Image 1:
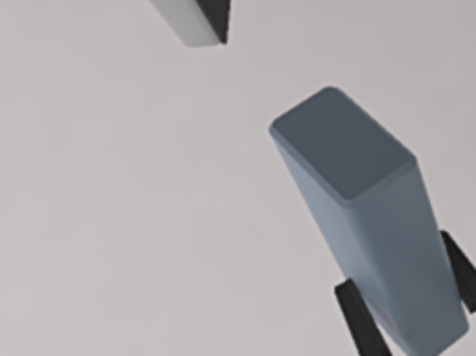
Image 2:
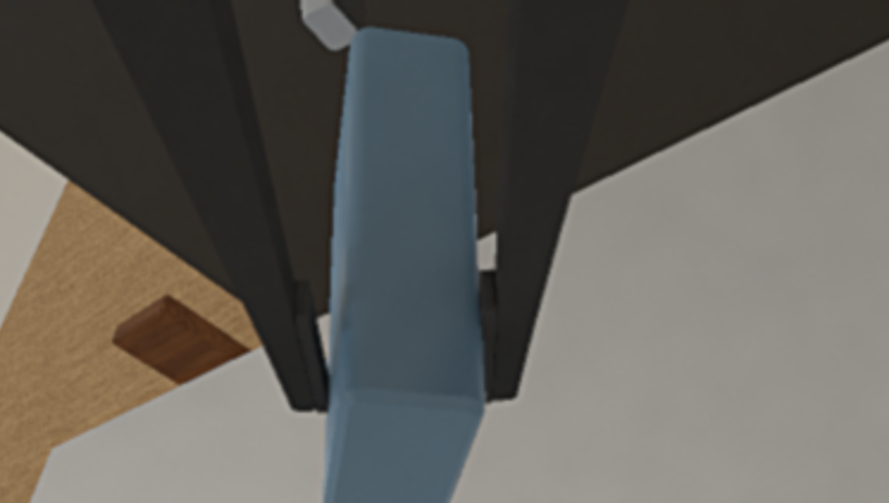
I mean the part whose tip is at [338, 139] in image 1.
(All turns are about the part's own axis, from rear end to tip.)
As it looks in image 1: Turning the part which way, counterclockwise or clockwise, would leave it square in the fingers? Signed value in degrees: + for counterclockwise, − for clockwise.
-11
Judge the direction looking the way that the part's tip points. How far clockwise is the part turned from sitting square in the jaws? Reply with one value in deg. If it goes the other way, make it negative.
11
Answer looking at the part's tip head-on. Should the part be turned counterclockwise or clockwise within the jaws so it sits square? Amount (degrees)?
11° clockwise
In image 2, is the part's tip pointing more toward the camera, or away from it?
away
